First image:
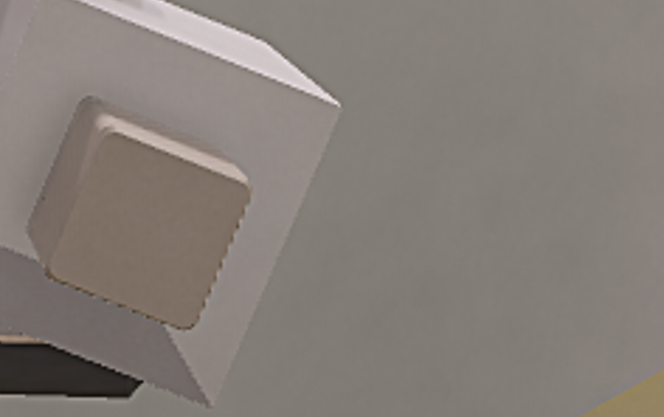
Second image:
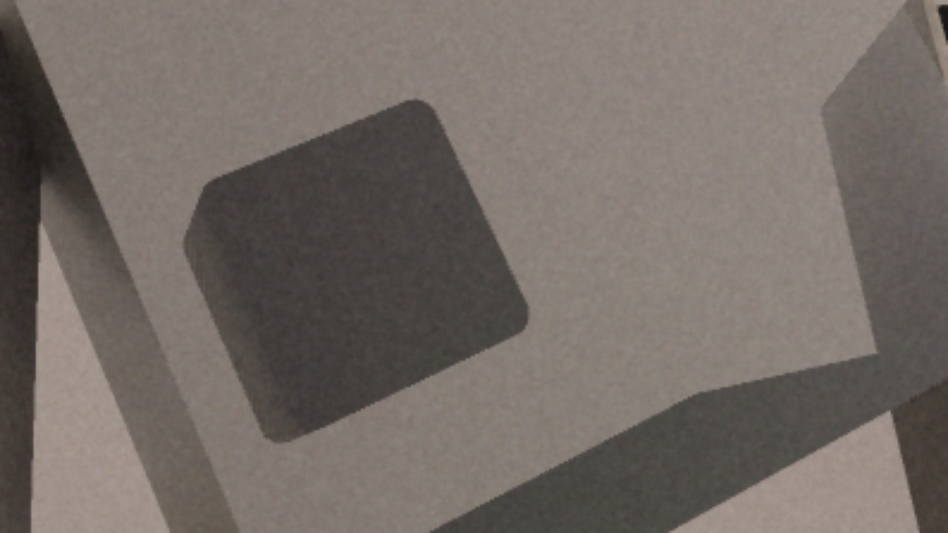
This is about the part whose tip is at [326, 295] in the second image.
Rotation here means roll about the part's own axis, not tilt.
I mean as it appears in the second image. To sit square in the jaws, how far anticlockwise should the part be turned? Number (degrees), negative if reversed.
-22
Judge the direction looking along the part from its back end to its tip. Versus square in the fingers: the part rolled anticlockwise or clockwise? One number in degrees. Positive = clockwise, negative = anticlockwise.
-22
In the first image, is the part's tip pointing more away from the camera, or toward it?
toward
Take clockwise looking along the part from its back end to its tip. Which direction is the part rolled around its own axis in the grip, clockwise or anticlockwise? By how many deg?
22° anticlockwise
